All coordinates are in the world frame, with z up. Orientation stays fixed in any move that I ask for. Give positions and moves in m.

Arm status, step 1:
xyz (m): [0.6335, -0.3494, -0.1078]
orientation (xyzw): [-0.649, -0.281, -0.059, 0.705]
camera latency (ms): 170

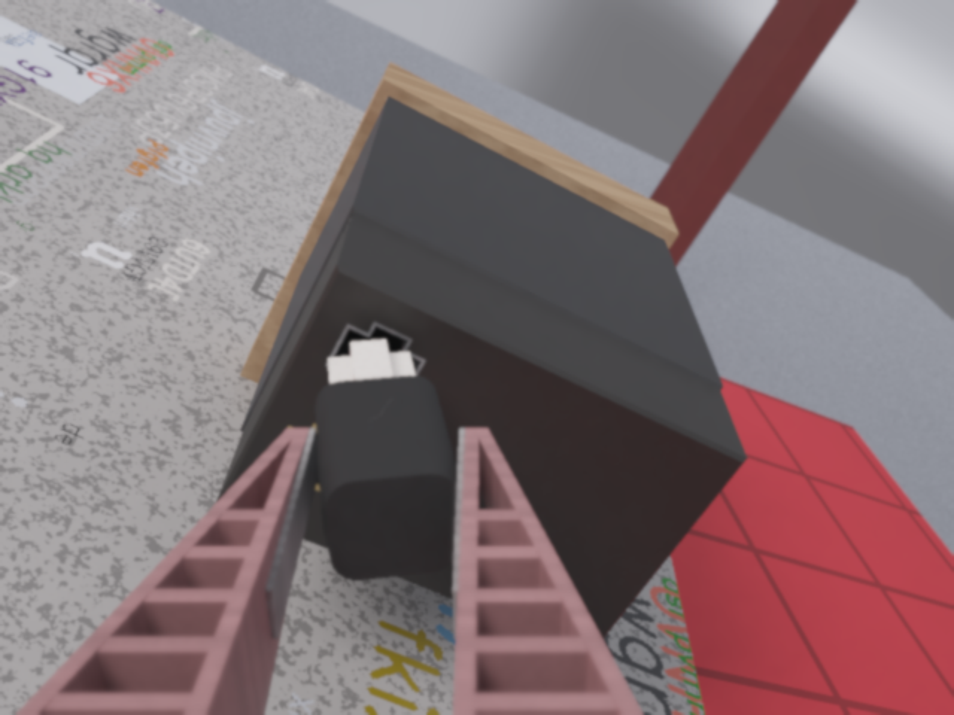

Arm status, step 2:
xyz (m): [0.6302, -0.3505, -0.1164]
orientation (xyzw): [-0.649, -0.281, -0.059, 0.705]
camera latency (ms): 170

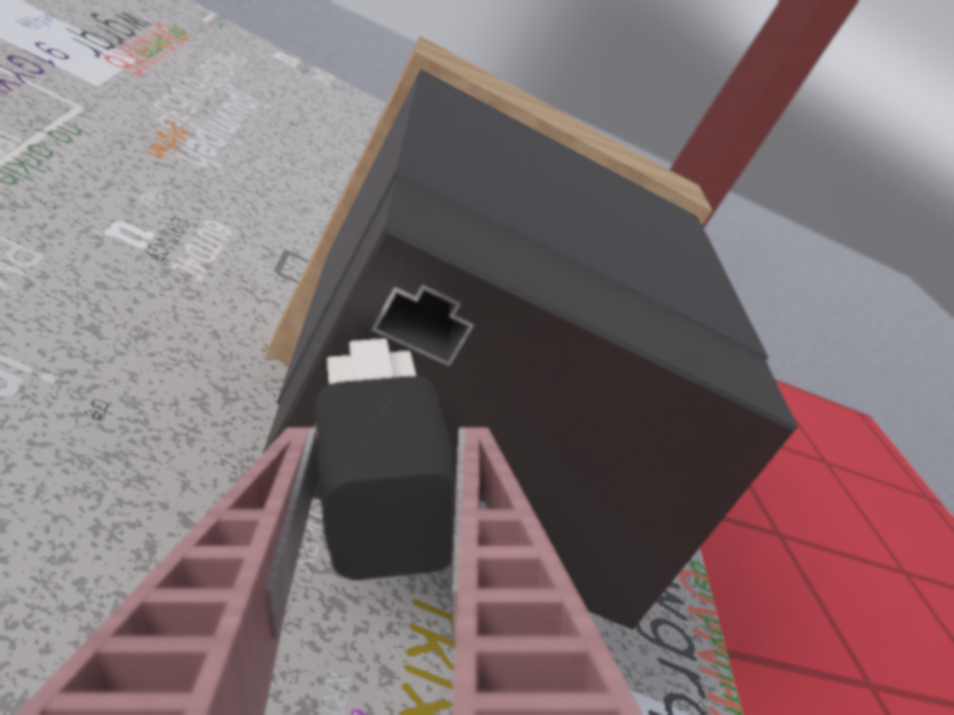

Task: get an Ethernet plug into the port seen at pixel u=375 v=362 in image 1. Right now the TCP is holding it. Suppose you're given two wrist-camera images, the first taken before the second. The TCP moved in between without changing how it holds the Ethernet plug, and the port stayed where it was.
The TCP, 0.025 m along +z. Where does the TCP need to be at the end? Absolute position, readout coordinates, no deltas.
[0.6302, -0.3505, -0.0914]

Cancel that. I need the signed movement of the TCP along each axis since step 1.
[-0.0033, -0.0011, -0.0086]
